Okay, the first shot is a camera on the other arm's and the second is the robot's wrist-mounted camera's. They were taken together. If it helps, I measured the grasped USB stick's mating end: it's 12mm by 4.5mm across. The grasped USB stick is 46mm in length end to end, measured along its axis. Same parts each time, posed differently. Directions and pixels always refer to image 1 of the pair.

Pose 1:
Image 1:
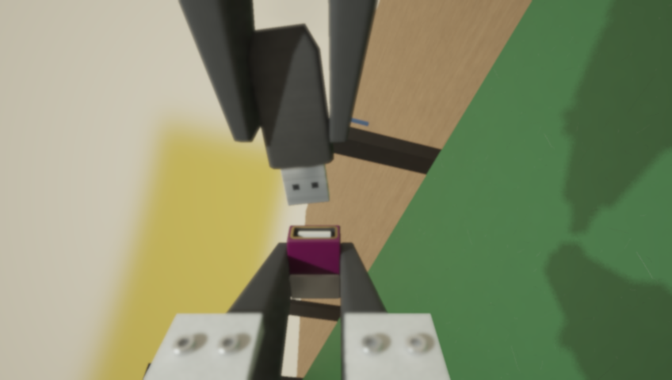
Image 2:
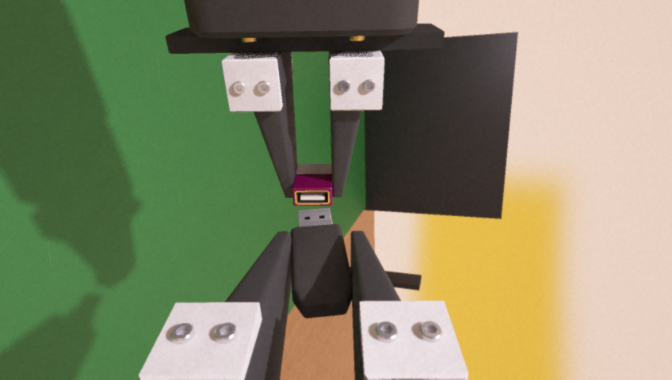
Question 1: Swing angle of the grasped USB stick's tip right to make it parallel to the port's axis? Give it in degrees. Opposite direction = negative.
-6.7
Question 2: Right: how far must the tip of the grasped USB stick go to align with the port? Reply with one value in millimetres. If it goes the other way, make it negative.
1.1
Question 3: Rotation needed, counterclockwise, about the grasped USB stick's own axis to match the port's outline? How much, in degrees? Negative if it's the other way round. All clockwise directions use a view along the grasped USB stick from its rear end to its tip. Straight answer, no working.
0.0
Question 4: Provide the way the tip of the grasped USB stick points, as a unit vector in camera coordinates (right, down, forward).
[0.12, 0.89, 0.45]
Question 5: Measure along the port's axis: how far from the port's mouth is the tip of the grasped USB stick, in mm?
10.5 mm

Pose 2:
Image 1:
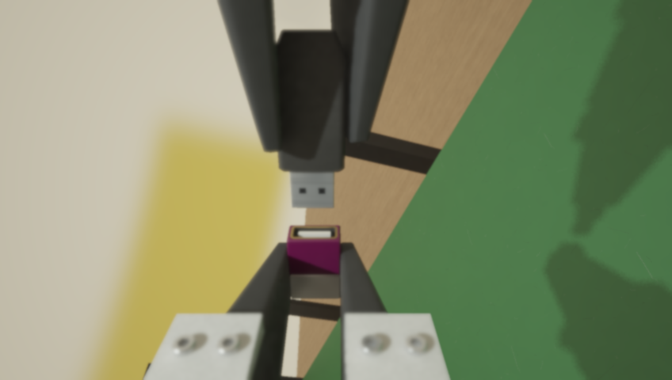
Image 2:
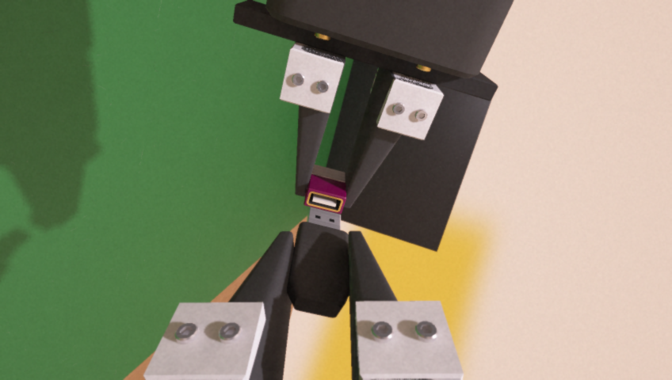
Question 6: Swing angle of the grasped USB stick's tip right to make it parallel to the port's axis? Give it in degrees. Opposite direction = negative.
0.4
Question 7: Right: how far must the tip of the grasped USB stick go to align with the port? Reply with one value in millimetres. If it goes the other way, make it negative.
0.0
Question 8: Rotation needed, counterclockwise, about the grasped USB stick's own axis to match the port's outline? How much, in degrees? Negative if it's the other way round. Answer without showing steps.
0.0
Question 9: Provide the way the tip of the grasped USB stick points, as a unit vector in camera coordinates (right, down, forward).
[-0.01, 0.87, 0.49]
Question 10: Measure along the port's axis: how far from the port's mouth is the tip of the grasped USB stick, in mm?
9.7 mm
